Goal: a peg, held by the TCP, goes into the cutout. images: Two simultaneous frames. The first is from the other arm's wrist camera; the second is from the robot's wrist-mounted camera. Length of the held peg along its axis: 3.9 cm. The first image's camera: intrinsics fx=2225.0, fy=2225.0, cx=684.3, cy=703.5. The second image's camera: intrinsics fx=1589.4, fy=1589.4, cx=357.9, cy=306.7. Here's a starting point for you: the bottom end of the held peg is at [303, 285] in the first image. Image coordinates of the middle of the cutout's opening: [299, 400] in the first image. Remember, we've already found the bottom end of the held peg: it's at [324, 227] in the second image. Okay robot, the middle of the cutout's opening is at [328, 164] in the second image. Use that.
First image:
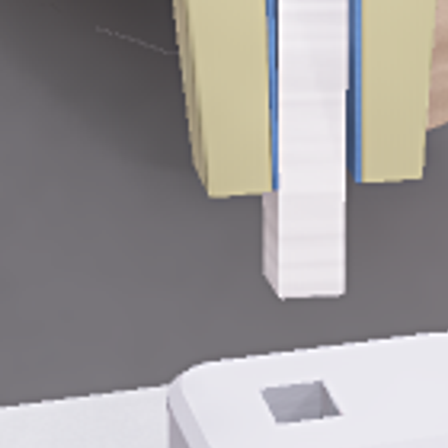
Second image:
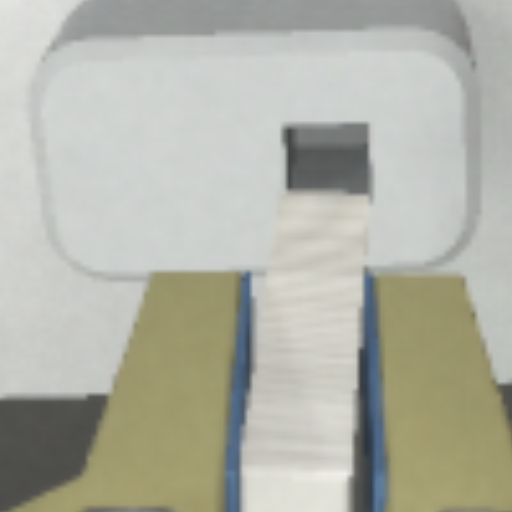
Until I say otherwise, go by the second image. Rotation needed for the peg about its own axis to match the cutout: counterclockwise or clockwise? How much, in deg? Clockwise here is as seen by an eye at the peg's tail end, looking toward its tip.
counterclockwise, 3°
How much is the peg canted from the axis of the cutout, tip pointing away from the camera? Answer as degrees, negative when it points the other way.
-9
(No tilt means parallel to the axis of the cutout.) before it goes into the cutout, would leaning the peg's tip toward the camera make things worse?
yes
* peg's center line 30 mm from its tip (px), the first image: [304, 49]
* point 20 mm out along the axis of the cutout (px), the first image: [301, 269]
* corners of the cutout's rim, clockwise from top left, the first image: [258, 387], [321, 378], [341, 414], [277, 423]
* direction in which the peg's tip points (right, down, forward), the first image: [-0.09, 0.85, 0.52]
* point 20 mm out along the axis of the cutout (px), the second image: [323, 243]
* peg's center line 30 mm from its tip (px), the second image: [303, 434]
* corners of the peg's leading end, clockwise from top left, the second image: [284, 192], [364, 195], [362, 262], [284, 259]
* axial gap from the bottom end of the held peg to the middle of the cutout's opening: 18 mm
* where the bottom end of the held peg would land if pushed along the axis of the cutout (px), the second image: [327, 159]
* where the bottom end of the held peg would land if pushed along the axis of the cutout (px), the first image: [301, 403]
